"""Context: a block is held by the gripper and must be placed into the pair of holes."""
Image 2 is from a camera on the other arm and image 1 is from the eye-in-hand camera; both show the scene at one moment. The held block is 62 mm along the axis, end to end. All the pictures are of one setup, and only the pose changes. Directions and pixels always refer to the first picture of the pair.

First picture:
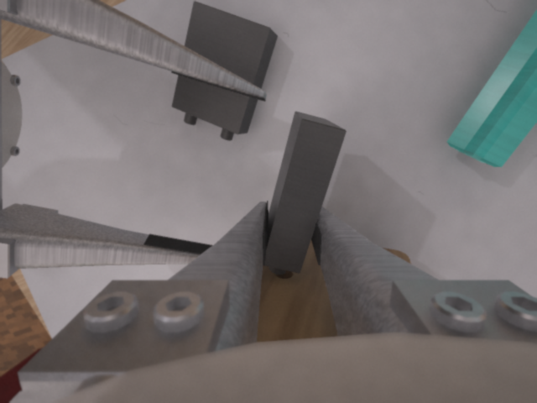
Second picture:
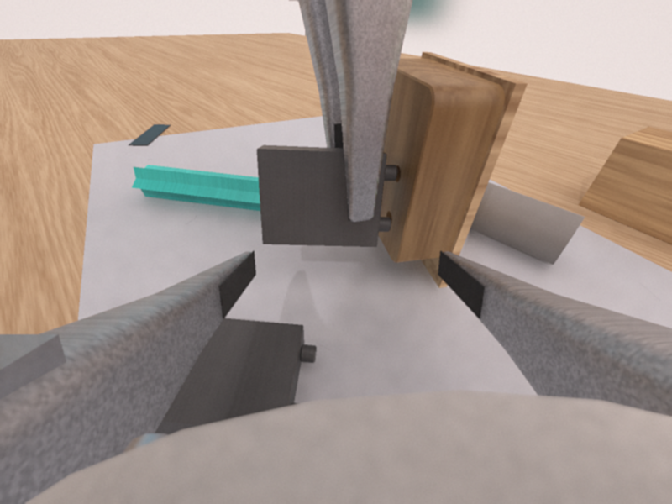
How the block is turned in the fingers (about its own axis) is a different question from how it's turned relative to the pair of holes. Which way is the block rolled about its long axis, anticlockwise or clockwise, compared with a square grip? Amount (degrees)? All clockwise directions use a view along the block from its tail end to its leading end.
Clockwise, 1°
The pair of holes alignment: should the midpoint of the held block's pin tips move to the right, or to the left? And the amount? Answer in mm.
Right, 6 mm
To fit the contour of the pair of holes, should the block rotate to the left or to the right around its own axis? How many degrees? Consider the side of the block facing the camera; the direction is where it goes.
Left, 15°
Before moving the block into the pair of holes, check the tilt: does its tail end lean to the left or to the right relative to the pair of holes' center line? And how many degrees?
Right, 11°
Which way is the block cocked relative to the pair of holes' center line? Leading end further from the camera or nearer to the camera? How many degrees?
Further, 3°
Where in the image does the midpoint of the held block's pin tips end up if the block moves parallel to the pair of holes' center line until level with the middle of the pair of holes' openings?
(277, 260)
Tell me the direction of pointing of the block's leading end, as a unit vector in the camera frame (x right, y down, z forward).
[-0.24, 0.91, 0.34]

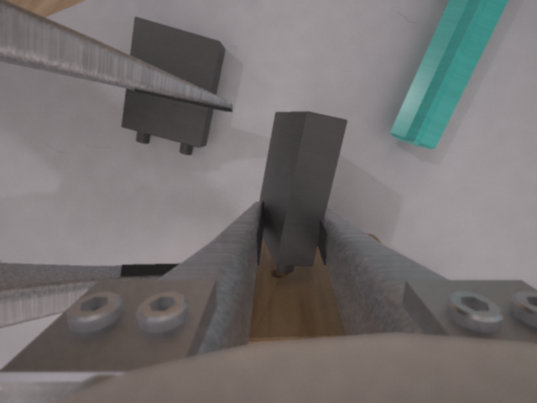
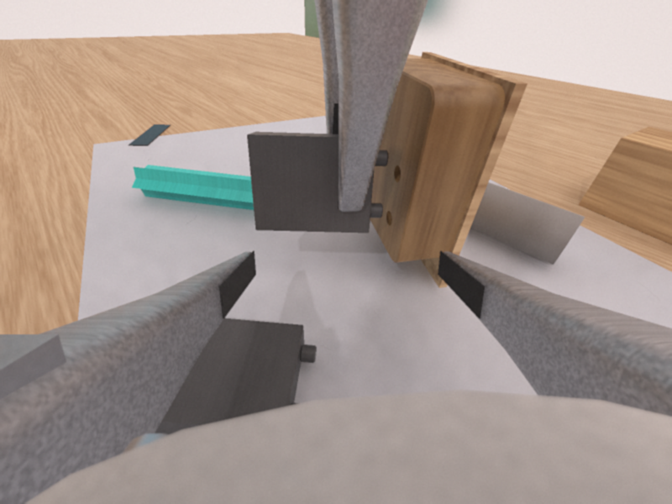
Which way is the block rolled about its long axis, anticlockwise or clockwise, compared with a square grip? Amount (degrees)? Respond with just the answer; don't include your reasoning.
Anticlockwise, 14°
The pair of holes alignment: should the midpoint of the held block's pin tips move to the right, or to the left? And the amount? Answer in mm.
Right, 1 mm
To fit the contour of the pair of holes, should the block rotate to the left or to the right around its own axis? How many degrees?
Left, 14°
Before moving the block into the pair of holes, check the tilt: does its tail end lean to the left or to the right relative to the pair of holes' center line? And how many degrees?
Right, 13°
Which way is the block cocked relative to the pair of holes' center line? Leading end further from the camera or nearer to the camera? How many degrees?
Nearer, 1°
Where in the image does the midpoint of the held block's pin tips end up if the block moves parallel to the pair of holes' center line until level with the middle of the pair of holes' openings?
(277, 267)
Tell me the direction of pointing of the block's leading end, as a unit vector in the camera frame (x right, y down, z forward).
[-0.19, 0.95, 0.24]
